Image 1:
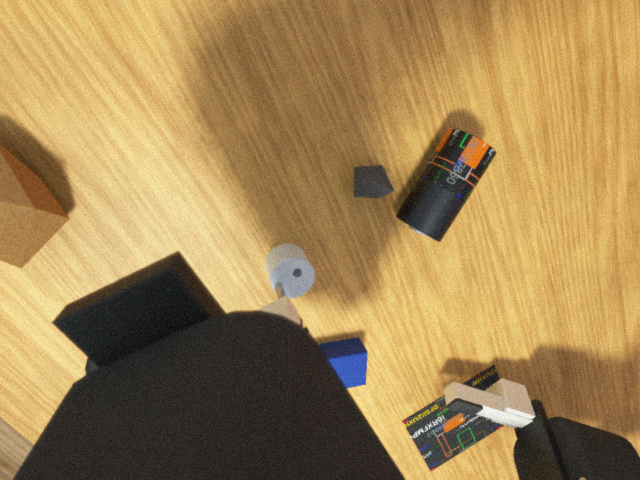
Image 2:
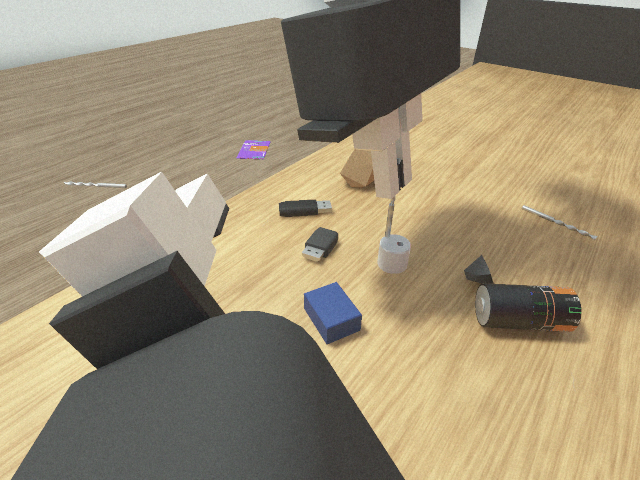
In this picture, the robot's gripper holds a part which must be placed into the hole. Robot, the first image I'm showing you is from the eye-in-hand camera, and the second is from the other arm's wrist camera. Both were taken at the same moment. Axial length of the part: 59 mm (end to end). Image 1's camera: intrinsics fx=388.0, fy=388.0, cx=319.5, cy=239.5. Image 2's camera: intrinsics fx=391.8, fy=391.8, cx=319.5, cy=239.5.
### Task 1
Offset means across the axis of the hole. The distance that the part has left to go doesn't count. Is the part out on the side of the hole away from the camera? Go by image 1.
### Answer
Yes
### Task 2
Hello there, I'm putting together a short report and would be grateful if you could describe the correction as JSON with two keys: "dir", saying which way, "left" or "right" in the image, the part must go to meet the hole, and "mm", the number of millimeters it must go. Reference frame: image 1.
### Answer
{"dir": "right", "mm": 10.5}
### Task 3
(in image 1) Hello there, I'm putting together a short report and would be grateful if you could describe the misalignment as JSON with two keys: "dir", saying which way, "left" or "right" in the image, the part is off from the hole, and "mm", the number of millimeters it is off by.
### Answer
{"dir": "left", "mm": 10.5}
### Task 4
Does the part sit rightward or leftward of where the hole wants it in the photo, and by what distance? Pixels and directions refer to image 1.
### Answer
Leftward, 10.5 mm
